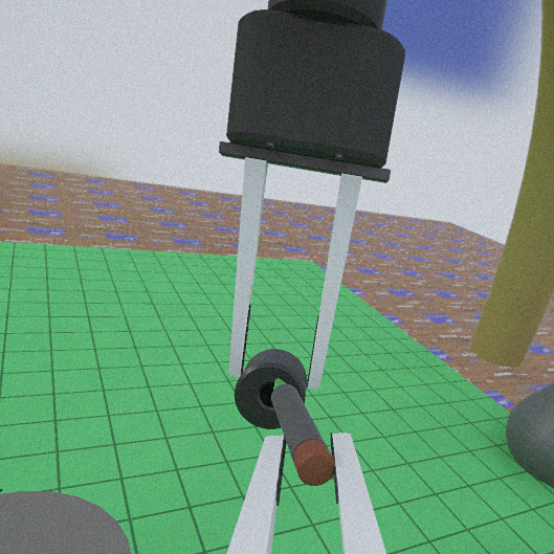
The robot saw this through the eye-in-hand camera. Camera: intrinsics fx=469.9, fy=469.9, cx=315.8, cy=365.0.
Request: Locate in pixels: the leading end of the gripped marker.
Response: (276, 377)

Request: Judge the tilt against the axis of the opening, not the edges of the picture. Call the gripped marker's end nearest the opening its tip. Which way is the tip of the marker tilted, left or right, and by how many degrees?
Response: Left, 12 degrees

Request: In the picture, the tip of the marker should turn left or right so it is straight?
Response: right

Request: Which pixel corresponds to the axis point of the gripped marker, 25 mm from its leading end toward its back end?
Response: (283, 393)

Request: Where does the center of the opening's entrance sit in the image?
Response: (272, 396)

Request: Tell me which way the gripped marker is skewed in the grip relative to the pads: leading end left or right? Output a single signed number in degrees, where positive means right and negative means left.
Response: -12

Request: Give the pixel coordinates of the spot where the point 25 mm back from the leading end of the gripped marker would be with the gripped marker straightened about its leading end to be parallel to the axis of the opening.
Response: (271, 393)

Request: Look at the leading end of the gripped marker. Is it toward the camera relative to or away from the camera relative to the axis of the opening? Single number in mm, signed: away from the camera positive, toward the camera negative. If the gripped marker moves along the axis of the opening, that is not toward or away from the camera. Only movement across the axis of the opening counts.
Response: -11.2

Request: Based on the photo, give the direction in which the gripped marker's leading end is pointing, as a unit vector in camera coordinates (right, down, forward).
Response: [-0.21, -0.27, 0.94]

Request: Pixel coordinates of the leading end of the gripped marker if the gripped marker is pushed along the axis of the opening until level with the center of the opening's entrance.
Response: (276, 376)
